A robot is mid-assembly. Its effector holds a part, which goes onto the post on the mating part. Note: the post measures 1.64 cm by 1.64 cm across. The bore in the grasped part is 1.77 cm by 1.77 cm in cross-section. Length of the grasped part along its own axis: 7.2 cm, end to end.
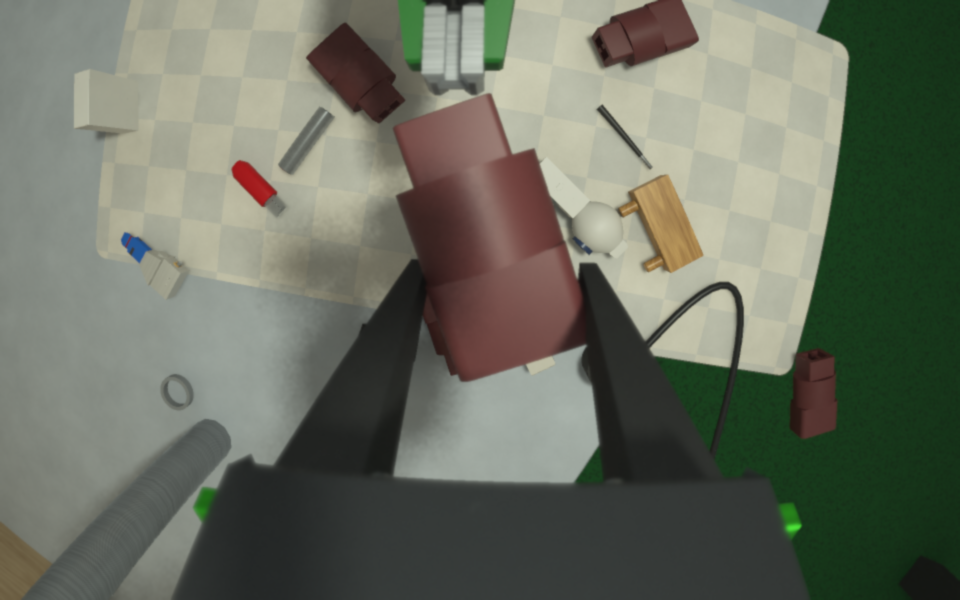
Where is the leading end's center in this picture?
(445, 114)
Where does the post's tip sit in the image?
(454, 89)
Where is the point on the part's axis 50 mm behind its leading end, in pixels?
(502, 280)
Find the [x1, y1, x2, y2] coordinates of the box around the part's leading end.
[390, 91, 491, 134]
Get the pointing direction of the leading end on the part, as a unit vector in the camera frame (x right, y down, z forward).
[-0.32, -0.92, -0.21]
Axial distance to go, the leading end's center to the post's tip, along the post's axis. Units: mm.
7 mm
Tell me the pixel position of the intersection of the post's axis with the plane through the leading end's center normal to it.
(453, 113)
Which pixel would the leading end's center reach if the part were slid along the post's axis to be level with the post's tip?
(445, 89)
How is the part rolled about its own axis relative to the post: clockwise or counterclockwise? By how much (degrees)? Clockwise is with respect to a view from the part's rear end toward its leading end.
Counterclockwise, 0.6°
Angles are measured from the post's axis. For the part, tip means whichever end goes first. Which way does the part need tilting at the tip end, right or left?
Right
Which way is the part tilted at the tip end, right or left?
Left
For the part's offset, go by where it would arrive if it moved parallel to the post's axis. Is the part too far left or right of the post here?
left
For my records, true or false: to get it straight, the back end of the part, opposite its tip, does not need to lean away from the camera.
True
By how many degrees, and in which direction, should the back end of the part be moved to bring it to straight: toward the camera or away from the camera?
6.9°, toward the camera
